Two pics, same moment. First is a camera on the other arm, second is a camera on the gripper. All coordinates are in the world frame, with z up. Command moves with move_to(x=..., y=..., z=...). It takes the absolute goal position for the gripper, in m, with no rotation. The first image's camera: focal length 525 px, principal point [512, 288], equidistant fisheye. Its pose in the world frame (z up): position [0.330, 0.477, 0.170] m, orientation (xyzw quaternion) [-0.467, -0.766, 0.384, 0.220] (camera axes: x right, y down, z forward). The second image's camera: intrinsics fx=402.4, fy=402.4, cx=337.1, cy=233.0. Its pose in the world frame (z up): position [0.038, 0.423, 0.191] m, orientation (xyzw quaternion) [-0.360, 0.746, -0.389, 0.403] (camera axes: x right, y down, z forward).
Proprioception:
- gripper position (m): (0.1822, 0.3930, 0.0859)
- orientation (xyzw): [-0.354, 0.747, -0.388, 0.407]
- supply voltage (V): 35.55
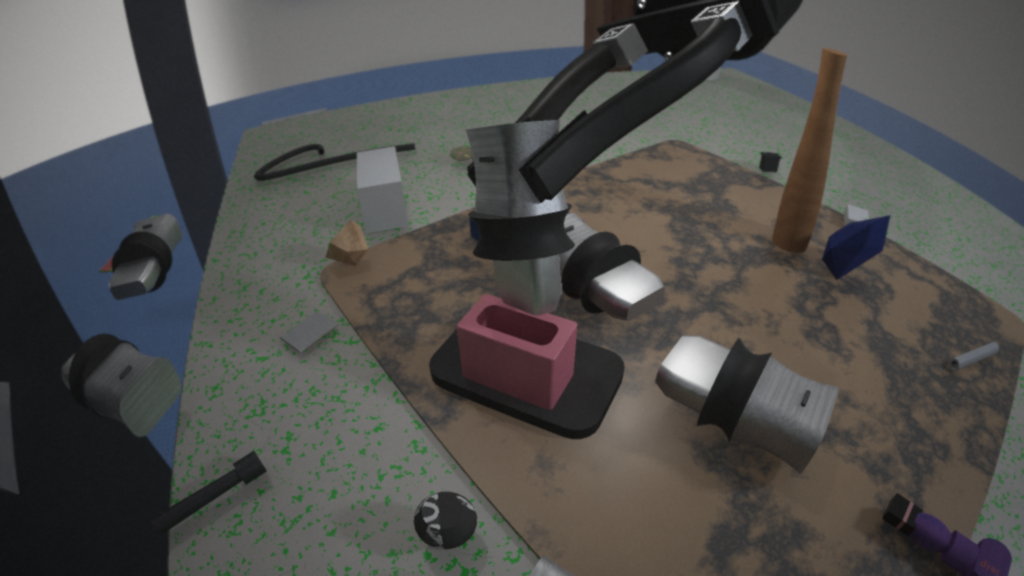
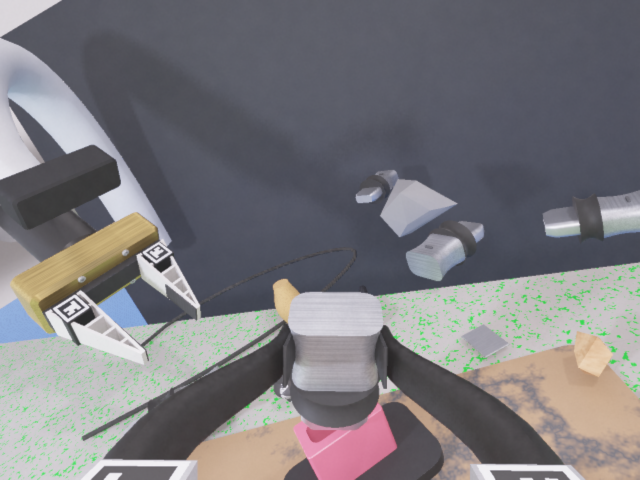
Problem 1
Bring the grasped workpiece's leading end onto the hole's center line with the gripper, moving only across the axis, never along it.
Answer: move_to(x=0.1884, y=0.3909, z=0.0859)
